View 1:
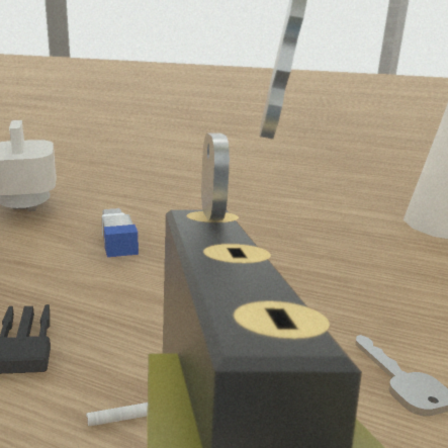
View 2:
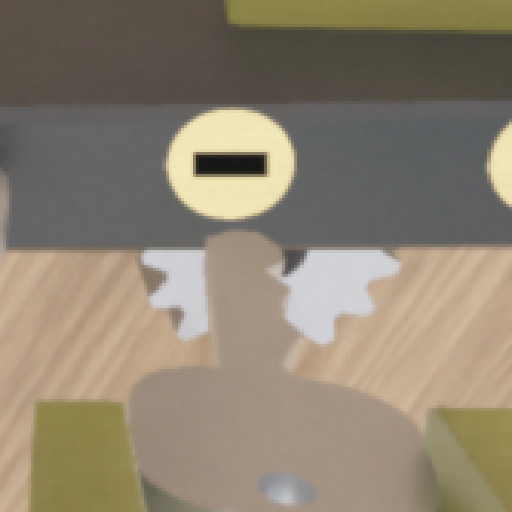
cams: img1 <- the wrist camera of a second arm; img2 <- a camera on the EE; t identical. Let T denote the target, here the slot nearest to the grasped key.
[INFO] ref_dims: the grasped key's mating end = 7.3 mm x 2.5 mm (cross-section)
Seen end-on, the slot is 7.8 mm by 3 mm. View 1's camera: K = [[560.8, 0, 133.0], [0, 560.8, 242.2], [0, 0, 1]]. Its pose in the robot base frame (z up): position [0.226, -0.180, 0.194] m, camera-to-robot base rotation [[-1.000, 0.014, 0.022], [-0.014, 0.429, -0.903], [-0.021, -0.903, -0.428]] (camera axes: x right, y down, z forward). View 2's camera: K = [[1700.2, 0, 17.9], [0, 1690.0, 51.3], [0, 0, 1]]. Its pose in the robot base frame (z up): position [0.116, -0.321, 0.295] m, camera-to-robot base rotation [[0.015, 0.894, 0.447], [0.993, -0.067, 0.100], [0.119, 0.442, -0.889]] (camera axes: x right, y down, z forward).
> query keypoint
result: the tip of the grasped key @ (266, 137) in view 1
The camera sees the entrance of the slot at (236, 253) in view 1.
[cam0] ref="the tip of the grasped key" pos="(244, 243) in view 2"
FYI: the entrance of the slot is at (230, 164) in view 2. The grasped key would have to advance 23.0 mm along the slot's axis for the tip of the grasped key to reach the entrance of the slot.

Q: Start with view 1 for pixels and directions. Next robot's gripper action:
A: Swing the grasped key's back end 9° left and 3° to the near side, pivoting on its tip. Roll it 8° counterclockwise, as seen from its back end. Move the grasped key 4.2 mm left and 1.1 mm to the near side. Then push it straight in.
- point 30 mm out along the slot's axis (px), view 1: (245, 100)
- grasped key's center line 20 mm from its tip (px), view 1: (291, 28)
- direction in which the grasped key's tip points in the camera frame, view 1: [-0.18, 0.95, 0.25]
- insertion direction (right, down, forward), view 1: [-0.01, 0.96, 0.26]
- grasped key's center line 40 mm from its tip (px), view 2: (274, 456)
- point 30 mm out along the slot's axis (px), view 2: (249, 325)
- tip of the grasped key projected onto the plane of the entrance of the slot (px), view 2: (230, 128)
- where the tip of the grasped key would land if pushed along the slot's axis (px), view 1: (258, 253)
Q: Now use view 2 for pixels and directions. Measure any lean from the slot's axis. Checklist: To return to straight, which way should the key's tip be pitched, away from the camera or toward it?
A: The tip should be pitched 10° toward the camera.
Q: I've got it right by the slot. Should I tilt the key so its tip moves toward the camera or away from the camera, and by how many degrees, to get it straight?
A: Tip toward the camera, 10°
